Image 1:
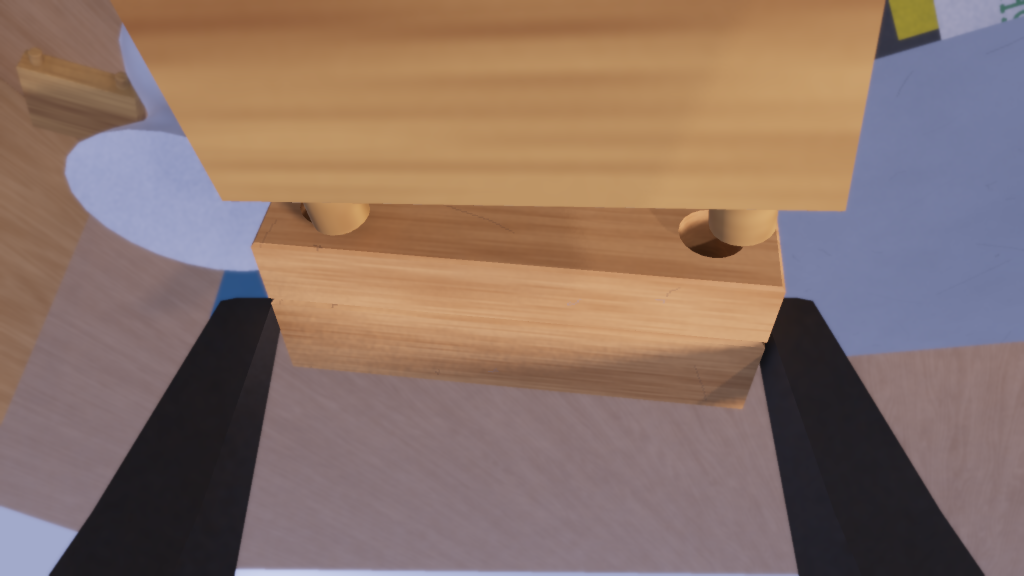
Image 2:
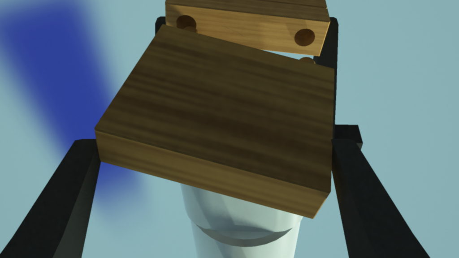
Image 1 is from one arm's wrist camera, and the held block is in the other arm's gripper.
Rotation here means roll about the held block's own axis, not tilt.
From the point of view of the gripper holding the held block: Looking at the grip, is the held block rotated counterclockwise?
no
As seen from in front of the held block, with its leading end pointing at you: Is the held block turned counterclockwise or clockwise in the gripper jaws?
counterclockwise
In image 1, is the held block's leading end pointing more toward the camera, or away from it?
away
